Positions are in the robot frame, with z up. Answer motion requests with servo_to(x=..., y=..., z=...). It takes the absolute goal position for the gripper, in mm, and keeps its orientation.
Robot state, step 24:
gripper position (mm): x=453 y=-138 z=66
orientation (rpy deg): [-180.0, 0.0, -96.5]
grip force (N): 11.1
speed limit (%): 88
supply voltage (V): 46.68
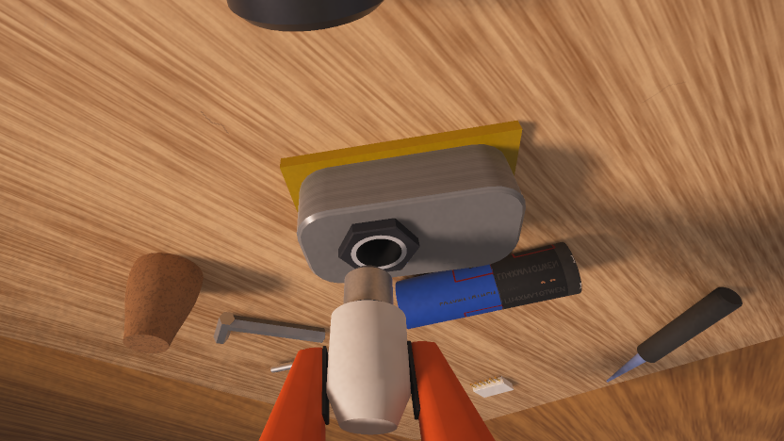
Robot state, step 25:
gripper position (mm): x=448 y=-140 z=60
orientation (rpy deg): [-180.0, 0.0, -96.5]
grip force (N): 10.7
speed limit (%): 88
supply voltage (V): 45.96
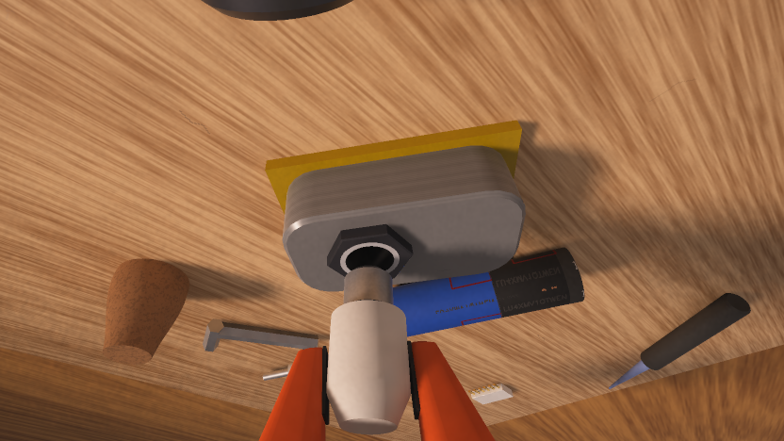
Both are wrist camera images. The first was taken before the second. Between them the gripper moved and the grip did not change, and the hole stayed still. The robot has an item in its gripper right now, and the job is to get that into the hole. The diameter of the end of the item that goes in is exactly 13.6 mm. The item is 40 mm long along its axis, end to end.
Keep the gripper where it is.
servo_to(x=448, y=-140, z=60)

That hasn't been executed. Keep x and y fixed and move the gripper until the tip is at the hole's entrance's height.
servo_to(x=448, y=-140, z=58)
